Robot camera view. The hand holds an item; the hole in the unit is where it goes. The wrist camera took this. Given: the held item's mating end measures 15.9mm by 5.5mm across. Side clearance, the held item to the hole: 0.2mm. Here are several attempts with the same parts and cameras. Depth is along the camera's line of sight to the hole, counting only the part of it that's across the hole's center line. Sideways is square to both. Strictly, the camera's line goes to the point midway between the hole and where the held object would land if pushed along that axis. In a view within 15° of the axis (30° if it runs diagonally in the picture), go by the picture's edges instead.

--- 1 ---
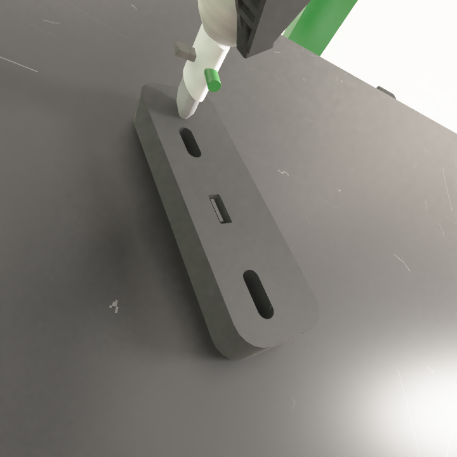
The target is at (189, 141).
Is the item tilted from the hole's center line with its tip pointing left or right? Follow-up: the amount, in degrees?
Left, 3 degrees
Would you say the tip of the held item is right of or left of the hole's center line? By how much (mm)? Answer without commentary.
Left, 7.7 mm
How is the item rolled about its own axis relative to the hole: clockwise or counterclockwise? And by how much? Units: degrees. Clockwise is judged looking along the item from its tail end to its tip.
Clockwise, 10 degrees
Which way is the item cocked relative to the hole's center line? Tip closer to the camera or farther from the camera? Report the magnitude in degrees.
Farther, 3 degrees

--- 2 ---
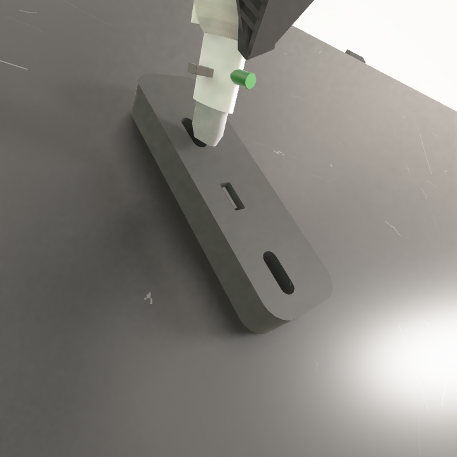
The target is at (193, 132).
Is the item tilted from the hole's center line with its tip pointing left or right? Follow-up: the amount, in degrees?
Right, 14 degrees
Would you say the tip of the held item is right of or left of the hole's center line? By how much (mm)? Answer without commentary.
Right, 5.2 mm
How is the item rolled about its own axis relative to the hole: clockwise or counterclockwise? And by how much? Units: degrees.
0 degrees
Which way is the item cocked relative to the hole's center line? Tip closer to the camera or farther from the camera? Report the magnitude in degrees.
Closer, 22 degrees

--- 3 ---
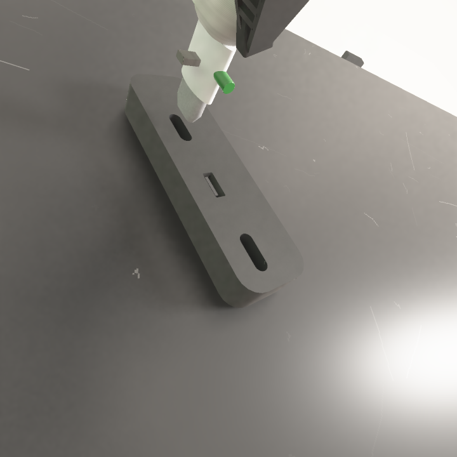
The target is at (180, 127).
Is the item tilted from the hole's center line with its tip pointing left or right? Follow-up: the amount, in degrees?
0 degrees
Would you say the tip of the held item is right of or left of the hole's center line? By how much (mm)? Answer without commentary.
Left, 0.1 mm
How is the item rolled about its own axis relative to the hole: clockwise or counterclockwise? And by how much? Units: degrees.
0 degrees
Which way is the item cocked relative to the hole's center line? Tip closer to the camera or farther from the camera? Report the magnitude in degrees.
0 degrees

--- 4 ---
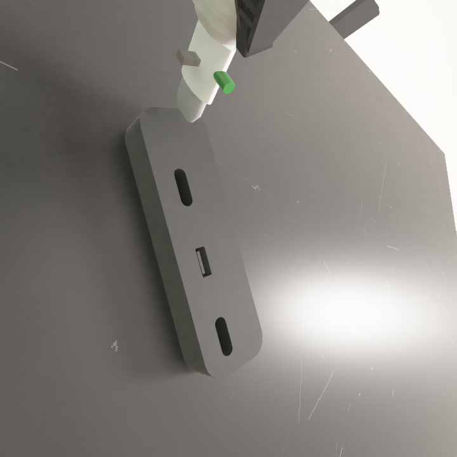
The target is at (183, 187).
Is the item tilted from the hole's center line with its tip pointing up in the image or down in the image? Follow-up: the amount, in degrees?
Down, 23 degrees
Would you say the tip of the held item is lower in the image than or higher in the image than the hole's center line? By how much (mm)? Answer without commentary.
Higher, 24.0 mm
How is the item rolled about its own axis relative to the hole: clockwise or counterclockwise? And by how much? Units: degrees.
0 degrees

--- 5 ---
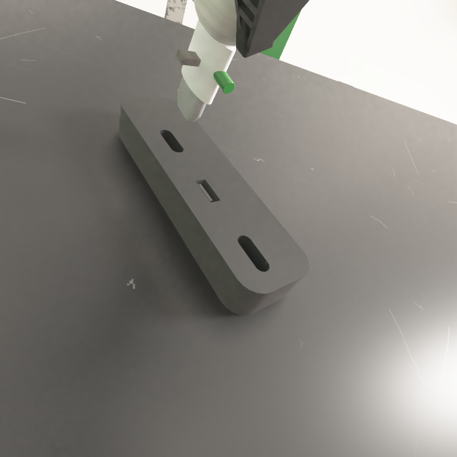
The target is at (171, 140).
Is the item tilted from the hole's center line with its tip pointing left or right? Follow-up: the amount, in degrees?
Left, 5 degrees
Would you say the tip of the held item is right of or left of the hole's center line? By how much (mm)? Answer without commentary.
Right, 2.7 mm
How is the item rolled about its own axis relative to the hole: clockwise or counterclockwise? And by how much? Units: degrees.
0 degrees
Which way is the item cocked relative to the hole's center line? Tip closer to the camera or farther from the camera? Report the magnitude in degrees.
Farther, 7 degrees

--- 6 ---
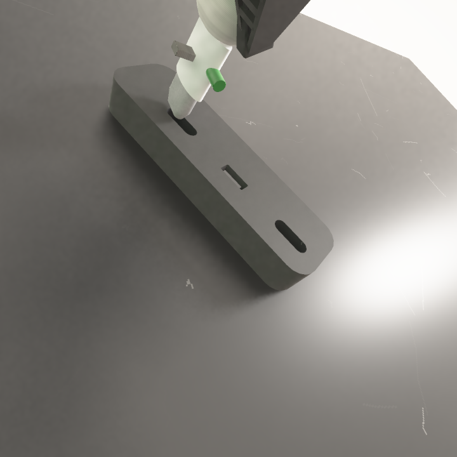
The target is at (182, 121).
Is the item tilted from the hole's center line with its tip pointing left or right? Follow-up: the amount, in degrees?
Left, 7 degrees
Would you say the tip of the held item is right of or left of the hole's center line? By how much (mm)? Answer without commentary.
Left, 4.3 mm
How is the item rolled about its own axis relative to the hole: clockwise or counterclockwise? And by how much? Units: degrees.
Clockwise, 23 degrees
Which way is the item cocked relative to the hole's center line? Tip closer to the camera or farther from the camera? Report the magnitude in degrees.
Closer, 3 degrees

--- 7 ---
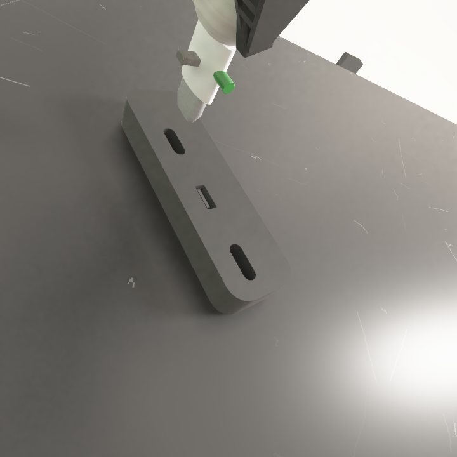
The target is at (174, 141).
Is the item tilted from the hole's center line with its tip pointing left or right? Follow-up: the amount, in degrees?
0 degrees
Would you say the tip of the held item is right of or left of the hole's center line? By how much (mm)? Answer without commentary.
0.0 mm
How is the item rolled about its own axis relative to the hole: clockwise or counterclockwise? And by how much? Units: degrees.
0 degrees
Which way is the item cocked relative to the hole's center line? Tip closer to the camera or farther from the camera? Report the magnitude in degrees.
0 degrees

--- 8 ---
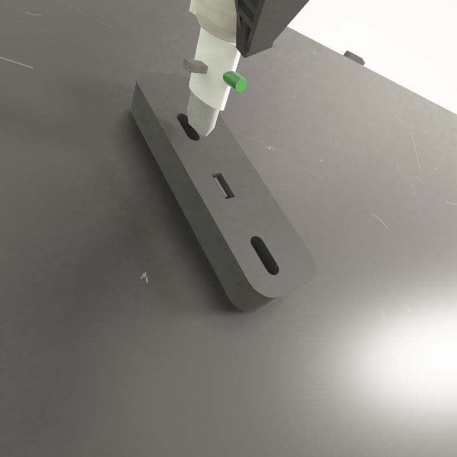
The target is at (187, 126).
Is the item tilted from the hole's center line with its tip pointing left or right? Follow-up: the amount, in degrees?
Right, 9 degrees
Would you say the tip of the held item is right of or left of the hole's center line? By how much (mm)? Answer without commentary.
Right, 4.0 mm
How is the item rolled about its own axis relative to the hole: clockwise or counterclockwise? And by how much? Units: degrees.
0 degrees
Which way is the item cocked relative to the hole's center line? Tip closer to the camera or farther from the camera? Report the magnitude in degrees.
Closer, 10 degrees
